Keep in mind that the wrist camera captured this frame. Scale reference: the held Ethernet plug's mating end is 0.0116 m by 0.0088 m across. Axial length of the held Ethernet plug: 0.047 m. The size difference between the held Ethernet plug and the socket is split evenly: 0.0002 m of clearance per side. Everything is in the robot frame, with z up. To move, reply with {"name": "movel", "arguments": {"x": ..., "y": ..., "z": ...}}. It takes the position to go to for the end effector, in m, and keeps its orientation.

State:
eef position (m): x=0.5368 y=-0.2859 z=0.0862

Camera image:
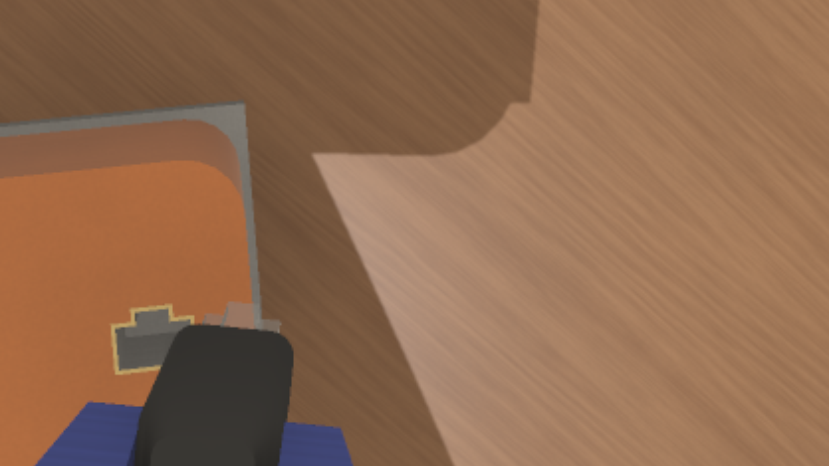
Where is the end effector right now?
x=0.5368 y=-0.2859 z=0.0862
